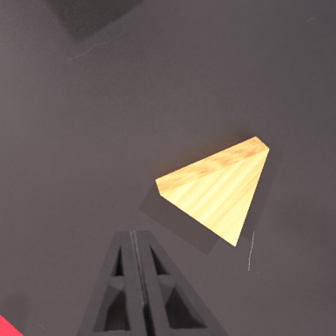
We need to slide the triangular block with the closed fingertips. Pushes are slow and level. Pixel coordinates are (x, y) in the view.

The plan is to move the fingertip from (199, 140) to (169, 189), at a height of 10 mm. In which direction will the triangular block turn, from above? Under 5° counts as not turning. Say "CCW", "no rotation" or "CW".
CCW
